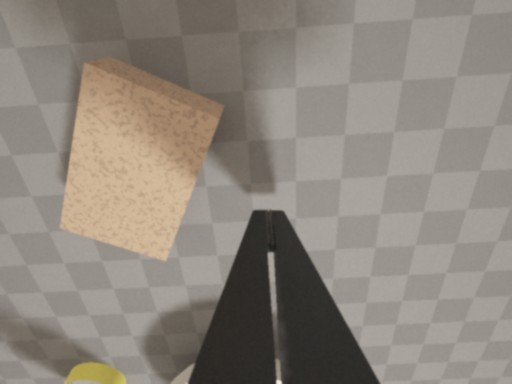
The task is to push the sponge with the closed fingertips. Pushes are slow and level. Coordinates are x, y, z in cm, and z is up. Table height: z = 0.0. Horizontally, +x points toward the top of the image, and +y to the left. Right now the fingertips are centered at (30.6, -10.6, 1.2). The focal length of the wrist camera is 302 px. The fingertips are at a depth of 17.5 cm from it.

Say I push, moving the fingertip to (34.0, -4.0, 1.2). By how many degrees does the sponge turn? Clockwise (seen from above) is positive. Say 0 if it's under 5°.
-16

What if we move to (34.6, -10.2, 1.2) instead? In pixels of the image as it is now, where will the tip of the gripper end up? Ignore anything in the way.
(262, 146)
